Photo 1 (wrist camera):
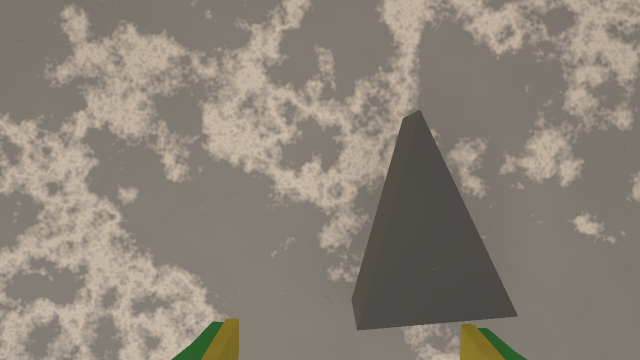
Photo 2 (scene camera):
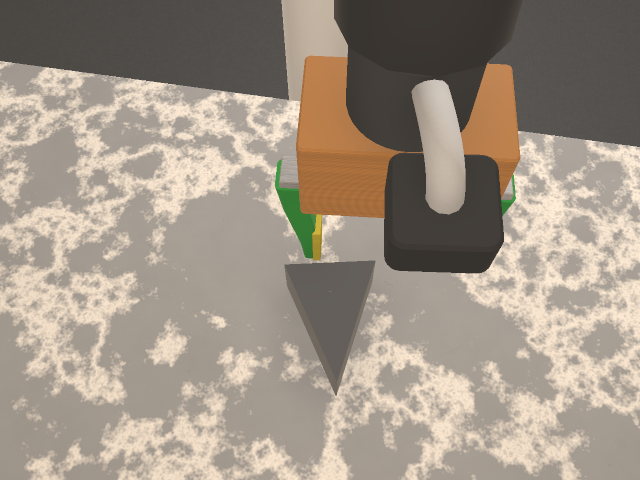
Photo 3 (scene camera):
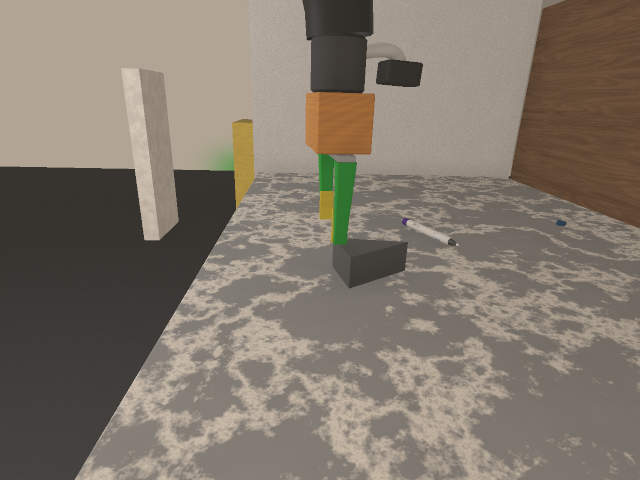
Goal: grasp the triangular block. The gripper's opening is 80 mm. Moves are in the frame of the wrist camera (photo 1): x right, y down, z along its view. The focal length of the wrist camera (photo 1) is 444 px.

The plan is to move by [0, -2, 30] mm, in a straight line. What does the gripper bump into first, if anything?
The triangular block
